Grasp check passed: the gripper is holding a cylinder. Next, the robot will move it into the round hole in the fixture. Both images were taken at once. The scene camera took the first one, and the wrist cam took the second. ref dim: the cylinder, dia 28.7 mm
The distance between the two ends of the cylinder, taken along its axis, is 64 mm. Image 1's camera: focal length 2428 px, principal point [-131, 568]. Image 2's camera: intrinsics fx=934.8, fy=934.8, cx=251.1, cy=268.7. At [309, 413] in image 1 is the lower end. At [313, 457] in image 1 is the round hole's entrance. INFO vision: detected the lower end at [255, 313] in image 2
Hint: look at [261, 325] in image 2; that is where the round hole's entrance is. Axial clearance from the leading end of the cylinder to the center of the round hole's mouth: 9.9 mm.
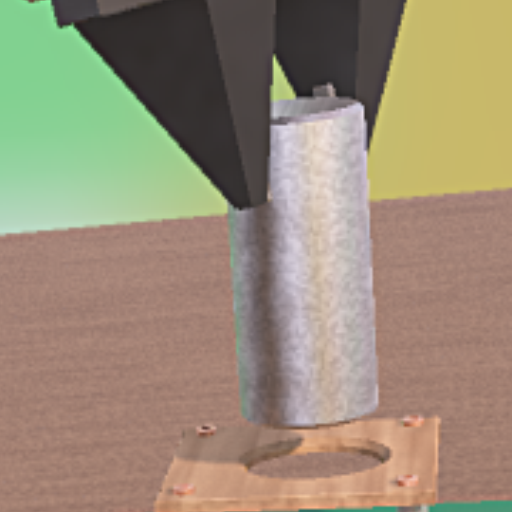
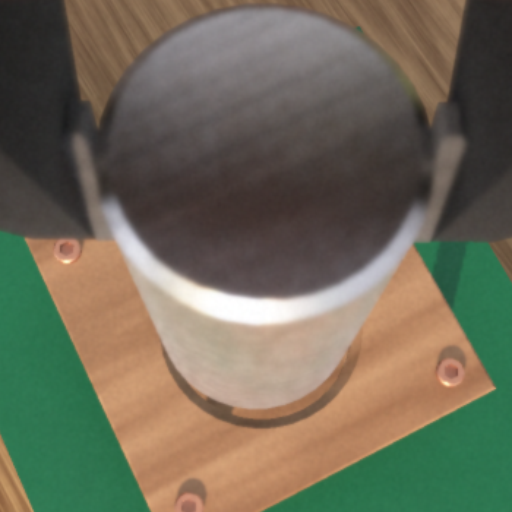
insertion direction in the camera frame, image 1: [0.11, 0.95, 0.30]
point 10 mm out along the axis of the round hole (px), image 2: [262, 312]
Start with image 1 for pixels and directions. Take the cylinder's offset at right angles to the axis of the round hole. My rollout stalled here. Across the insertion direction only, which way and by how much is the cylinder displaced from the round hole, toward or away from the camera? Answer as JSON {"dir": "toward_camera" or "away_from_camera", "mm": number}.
{"dir": "toward_camera", "mm": 0.9}
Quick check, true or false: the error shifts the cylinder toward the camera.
True
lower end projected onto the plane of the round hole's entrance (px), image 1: [312, 458]
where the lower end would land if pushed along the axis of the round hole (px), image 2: [254, 326]
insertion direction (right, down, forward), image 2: [-0.01, 0.26, 0.97]
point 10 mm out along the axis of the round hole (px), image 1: [311, 411]
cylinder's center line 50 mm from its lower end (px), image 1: [295, 177]
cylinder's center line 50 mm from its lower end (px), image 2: [262, 205]
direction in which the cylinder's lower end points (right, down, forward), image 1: [0.11, 0.95, 0.30]
